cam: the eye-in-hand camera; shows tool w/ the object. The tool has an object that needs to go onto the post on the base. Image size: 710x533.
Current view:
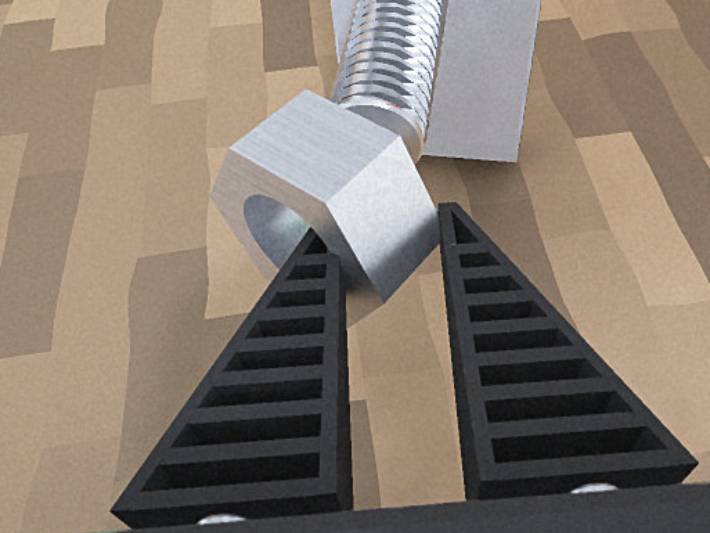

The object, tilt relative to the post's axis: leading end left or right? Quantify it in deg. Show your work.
Leading end at (359,184)
10 mm back along its center line: (320,219)
If it were straight, that would be at (348,229)
The difference has a component of 29.9 px left
At about 6.21 px/mm, that's 29.9 / 6.21 = 4.8 mm
Its rear end leans asin(4.8 / 10) = 29° that way, so its leading end points right
Answer: 29° right

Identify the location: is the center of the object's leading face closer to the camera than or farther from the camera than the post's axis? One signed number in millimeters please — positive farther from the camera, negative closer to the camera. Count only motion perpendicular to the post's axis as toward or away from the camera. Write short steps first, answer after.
Leading end at (359,184), post at (372,142)
Gap along the axis ≈ 13.3 mm
Pushed straight on, it lands at (371,130)
Its miss has a component of 11.7 px closer to the camera
Scale that way ≈ 3.87 px/mm
Offset = 11.7 / 3.87 = 3.0 mm
Answer: -3.0

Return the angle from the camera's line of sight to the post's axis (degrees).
46

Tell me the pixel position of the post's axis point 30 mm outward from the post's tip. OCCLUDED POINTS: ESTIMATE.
(342,274)

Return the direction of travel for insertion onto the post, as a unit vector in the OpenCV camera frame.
[0.12, -0.79, 0.61]

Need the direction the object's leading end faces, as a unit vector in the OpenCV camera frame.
[0.59, -0.62, 0.52]
